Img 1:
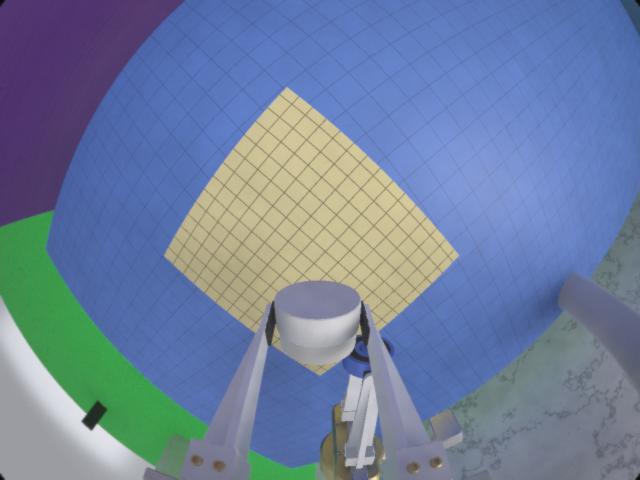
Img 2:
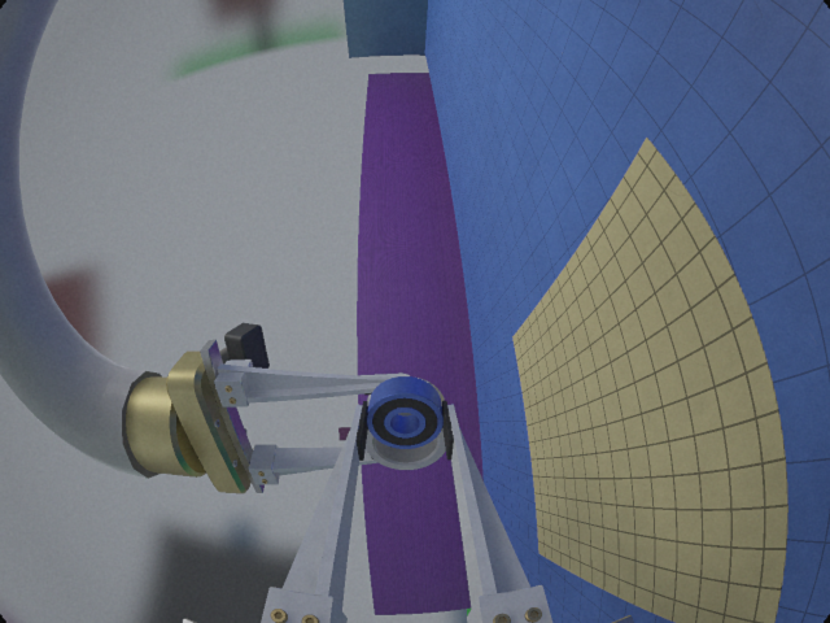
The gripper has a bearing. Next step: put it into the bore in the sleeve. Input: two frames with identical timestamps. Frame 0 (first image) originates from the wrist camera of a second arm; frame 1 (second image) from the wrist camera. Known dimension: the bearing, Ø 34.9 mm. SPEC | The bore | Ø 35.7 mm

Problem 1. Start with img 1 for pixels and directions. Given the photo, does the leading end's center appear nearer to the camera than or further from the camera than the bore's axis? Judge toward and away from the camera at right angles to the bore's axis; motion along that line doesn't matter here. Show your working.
Img 1: leading end at x=369, y=348, bore at x=317, y=340
Img 2: leading end at x=405, y=405, bore at x=406, y=443
Let g be the gap along the axis, d the offset away from img 1's camera, and s the offset to the right in img 1
s ≈ 34.0 mm
In img 1 it looks 6.4 mm out along the axis: 0.8 g - 0.6 d + 0.08 s = 6.4
In img 2 it looks -0.3 mm across the axis (right is positive): 0.99 d - 0.13 s = -0.3
Solving: g = 7.7 mm, d = 4.2 mm
Answer: further
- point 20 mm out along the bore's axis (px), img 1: x=318, y=362
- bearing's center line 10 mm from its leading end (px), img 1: x=367, y=359
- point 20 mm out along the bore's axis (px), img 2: x=406, y=470
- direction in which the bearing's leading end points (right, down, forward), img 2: [-0.01, -0.38, 0.93]
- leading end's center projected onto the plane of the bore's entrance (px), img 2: x=405, y=396
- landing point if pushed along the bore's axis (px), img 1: x=370, y=339
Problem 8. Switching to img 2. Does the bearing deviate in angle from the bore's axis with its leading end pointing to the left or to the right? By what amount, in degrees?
right, 1 degree
